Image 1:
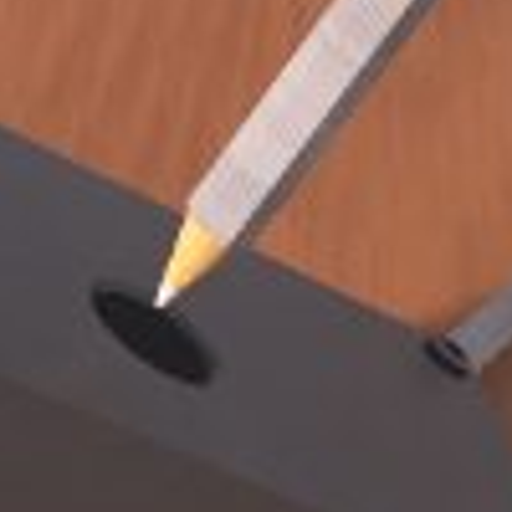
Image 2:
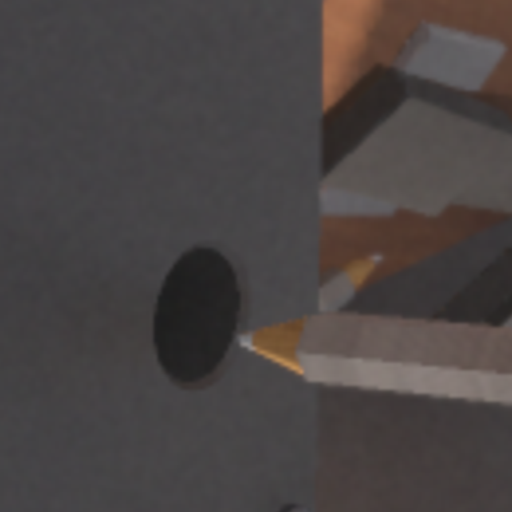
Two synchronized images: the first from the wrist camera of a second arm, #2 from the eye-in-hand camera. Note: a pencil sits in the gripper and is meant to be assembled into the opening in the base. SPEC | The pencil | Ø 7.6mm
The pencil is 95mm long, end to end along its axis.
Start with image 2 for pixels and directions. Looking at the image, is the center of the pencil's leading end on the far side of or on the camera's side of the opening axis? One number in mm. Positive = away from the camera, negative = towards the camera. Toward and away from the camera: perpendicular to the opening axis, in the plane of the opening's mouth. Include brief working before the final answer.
Image 2: leading end at [240, 338], opening at [204, 314]
Image 1: leading end at [159, 304], opening at [155, 331]
Let g be the gap along the axis, d the offset away from image 2's camera, and s the offset downward in image 2
s ≈ 2.1 mm
In image 2 it looks 4.2 mm out along the axis: 0.78 g + 0.63 d = 4.2
In image 1 it looks 2.3 mm out along the axis: 0.92 g - 0.37 d - 0.11 s = 2.3
Solving: g = 3.6 mm, d = 2.2 mm
=> 2.2

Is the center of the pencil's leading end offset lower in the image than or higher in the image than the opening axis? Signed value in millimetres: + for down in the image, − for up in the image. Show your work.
Leading end at [240, 338], opening at [204, 314]
Gap along the axis ≈ 3.6 mm
Pushed straight in, it lands at [213, 335]
Its miss has a component of 19.8 px down in the image
Scale that way ≈ 9.62 px/mm
Offset = 19.8 / 9.62 = 2.1 mm
=> 2.1
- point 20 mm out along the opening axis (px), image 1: [271, 177]
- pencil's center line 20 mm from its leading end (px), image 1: [276, 147]
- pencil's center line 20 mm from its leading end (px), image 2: [395, 353]
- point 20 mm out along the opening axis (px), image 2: [357, 328]
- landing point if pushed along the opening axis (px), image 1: [138, 331]
